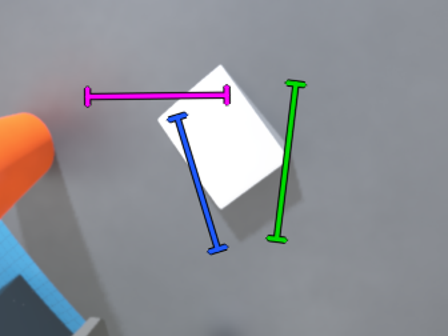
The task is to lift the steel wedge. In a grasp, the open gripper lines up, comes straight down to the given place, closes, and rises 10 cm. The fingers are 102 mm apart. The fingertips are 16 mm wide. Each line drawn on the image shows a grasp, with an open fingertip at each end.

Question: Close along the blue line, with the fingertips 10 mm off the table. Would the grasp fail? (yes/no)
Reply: yes
